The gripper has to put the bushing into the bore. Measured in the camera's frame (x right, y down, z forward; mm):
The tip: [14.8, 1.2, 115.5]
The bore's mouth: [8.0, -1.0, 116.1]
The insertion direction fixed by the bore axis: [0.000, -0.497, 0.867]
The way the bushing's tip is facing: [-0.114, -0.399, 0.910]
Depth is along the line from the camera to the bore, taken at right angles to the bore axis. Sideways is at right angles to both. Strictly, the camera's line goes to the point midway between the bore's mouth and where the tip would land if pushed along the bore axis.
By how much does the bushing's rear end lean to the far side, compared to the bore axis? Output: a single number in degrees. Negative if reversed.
-5

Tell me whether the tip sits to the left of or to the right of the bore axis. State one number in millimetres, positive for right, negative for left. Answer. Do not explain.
6.4

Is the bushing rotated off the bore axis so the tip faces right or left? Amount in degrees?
8° left

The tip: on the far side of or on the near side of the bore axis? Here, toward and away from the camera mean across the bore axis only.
far side
